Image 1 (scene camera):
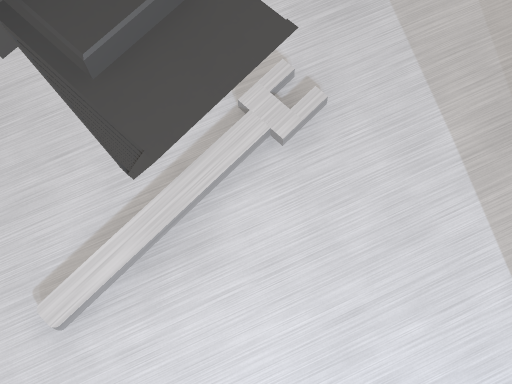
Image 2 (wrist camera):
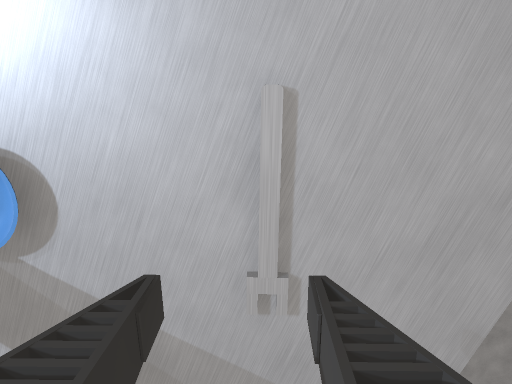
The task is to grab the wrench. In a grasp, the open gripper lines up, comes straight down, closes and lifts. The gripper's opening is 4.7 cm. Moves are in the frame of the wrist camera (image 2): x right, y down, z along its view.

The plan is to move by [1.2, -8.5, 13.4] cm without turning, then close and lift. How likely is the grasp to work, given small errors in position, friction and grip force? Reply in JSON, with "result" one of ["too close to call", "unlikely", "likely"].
{"result": "likely"}

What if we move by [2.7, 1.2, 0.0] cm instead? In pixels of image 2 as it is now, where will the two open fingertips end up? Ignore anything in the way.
[244, 333] and [390, 334]

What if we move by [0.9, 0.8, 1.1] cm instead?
[196, 311] and [330, 312]

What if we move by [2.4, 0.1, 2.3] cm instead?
[238, 280] and [360, 281]

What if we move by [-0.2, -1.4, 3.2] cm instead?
[177, 239] and [291, 240]
